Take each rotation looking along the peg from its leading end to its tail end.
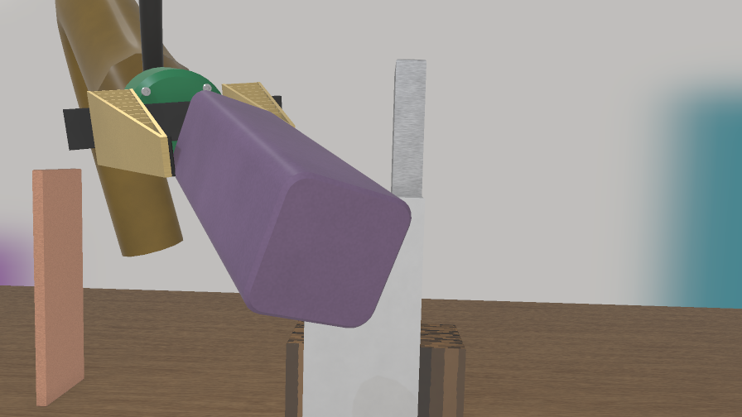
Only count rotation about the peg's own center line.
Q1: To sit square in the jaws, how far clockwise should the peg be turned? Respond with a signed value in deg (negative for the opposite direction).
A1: -23
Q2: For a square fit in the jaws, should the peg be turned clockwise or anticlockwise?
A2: anticlockwise
